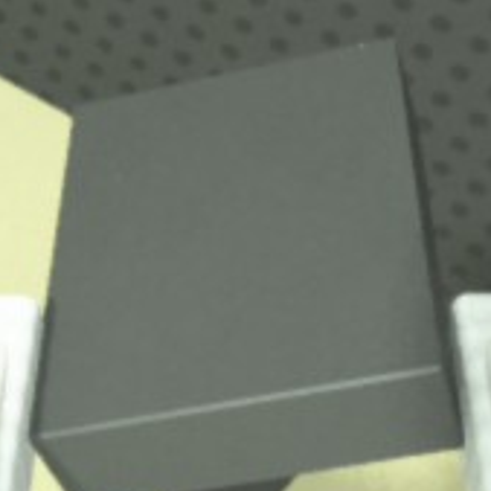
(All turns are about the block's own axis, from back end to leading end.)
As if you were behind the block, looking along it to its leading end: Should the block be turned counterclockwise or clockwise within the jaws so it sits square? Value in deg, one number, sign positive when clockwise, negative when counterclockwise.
16
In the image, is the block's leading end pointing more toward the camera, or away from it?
Away
